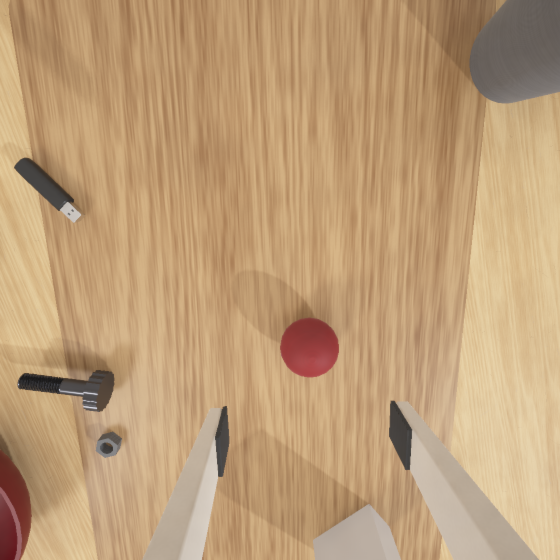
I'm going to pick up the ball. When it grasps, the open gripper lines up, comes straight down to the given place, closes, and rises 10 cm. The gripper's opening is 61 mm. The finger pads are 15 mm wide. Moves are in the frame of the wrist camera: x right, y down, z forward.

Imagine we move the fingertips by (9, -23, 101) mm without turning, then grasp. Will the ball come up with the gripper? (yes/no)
no
